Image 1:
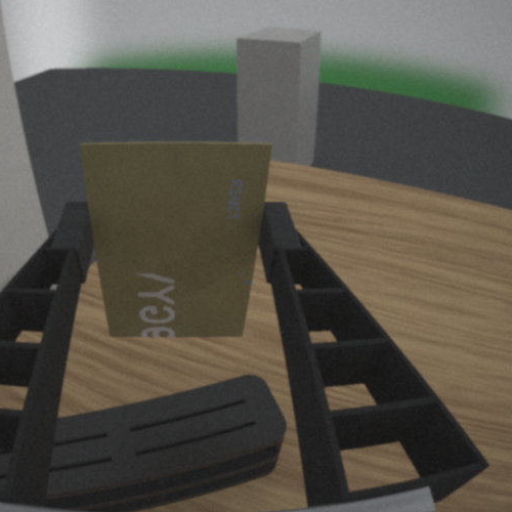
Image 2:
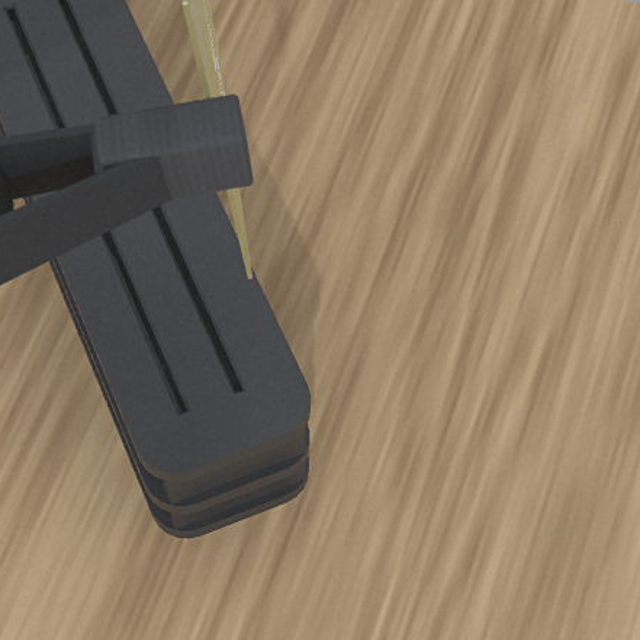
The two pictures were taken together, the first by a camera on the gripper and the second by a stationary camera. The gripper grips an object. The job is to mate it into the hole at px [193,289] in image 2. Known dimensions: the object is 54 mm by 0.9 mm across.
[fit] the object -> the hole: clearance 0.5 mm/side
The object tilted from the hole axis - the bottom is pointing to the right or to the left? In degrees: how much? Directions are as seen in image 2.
Right, 5 deg
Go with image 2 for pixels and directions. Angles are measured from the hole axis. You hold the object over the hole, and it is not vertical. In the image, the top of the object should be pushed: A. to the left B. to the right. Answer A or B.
B
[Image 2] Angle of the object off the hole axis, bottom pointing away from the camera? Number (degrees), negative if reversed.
4
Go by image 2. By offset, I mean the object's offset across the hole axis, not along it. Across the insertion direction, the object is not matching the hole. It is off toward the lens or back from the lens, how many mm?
Back from the lens, 3.6 mm.
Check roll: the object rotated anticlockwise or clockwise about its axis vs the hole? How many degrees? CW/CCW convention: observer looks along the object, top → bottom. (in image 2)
Clockwise, 15 deg
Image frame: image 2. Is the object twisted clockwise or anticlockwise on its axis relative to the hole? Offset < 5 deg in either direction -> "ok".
Clockwise
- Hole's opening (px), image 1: [188, 415]
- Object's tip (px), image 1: [176, 336]
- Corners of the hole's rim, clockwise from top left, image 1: [131, 427], [242, 398], [244, 401], [131, 430]
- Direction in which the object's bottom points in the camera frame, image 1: [0.00, 0.78, 0.62]
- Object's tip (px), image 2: [233, 160]
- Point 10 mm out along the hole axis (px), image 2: [191, 266]
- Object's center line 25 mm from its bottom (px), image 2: [217, 89]
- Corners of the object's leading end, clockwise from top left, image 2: [215, 54], [219, 53], [251, 272], [247, 273]
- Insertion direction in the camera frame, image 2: [0.02, 0.42, 0.91]
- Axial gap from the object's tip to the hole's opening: 43.0 mm
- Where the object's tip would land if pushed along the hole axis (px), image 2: [239, 271]
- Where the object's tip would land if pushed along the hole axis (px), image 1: [181, 396]
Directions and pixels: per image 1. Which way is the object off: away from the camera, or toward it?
away
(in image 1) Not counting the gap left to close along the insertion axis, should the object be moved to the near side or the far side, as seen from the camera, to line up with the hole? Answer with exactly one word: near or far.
near
